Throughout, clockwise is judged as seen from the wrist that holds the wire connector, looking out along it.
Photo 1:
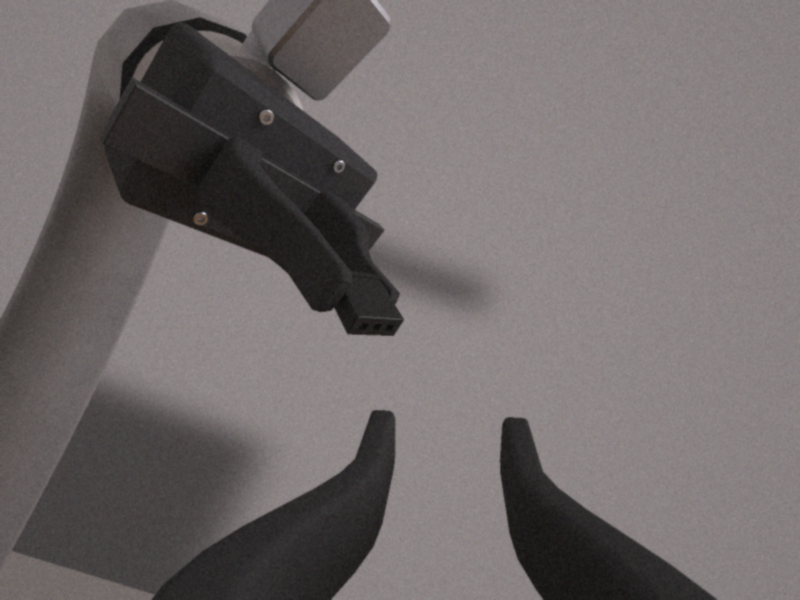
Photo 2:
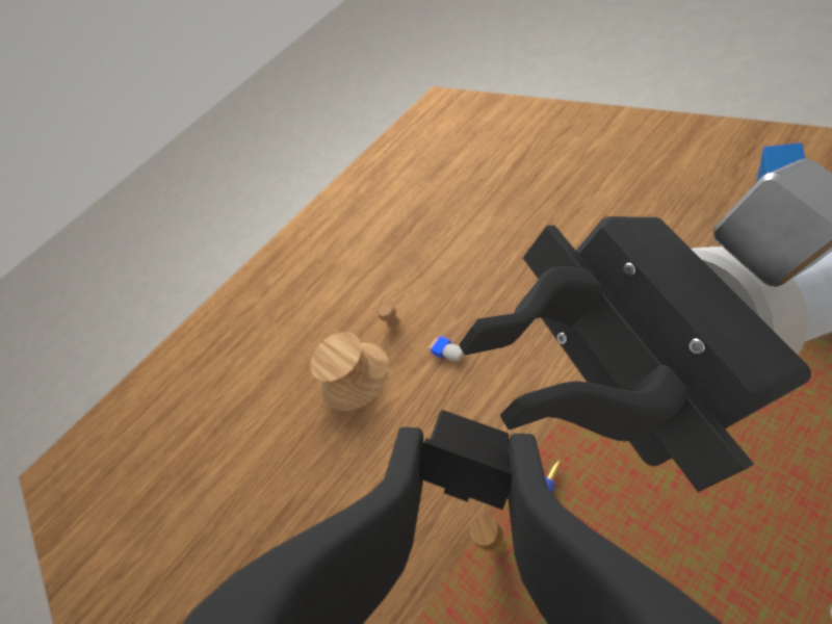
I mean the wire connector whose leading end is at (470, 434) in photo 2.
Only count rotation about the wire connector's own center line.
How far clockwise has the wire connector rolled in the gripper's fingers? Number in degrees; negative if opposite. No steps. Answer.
16
